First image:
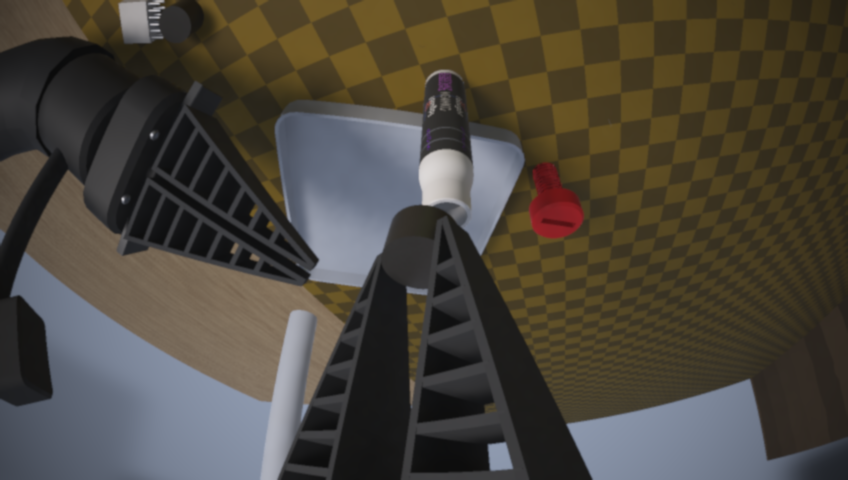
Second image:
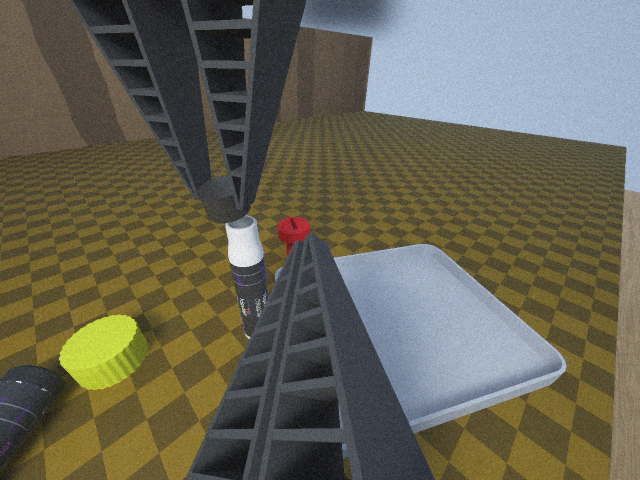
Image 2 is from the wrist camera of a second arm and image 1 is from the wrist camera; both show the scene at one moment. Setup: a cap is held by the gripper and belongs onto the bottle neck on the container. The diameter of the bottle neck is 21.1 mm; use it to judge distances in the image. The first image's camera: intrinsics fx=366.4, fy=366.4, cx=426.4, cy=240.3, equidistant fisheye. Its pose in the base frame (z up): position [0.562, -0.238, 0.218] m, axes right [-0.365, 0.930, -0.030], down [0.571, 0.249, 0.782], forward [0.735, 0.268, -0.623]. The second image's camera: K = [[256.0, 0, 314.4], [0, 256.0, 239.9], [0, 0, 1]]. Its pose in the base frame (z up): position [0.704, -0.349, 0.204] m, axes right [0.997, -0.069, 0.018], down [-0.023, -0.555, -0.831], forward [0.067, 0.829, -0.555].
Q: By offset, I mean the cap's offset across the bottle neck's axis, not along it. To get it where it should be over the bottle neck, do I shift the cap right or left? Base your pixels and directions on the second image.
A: right
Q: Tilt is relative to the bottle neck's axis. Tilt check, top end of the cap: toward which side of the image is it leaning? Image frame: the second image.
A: Left
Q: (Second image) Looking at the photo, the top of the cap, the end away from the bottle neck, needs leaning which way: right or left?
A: right
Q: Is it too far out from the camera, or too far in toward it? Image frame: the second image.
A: Too far in toward the camera, 9 mm.
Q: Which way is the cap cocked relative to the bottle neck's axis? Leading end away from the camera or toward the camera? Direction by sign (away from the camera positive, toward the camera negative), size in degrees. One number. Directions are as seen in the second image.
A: 6
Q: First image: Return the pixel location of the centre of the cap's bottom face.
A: x=424, y=232
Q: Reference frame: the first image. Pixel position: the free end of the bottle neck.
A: x=446, y=216
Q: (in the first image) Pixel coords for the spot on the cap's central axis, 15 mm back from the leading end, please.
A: x=419, y=260
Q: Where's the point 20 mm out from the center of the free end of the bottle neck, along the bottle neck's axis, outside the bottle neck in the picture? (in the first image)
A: x=446, y=255
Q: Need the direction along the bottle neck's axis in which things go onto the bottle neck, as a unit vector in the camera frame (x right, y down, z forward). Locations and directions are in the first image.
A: [0.03, -0.78, 0.62]
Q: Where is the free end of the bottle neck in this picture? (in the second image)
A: x=241, y=222
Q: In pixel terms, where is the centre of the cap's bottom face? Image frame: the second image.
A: x=229, y=210
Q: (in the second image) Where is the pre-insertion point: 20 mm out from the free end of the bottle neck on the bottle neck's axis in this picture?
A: x=236, y=195
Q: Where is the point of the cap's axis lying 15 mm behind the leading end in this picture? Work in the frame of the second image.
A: x=221, y=189
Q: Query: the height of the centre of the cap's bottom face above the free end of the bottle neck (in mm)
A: 14 mm
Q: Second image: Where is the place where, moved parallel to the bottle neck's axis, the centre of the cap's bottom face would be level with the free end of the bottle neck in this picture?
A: x=233, y=230
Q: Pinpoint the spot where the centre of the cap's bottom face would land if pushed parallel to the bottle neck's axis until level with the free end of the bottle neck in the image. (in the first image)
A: x=426, y=204
